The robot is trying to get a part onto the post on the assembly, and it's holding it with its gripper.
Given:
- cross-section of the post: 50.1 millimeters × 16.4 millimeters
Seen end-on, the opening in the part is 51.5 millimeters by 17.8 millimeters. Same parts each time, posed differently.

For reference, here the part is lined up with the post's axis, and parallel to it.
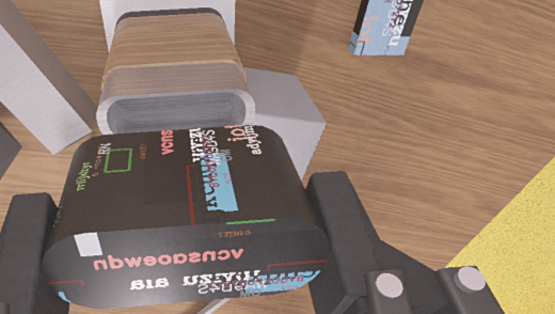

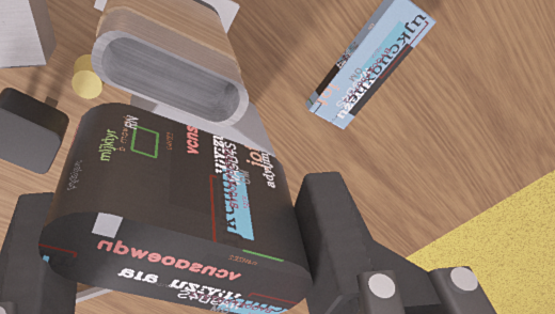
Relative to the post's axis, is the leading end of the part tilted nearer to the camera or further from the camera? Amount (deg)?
5 degrees nearer
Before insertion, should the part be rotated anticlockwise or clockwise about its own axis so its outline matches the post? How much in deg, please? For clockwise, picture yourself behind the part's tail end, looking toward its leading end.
2 degrees clockwise
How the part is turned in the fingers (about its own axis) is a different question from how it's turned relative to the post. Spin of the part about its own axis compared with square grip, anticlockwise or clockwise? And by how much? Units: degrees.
25 degrees clockwise
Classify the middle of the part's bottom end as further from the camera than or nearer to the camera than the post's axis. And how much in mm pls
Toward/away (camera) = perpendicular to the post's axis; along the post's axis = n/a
9 mm further
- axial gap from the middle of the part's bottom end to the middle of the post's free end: 30 mm
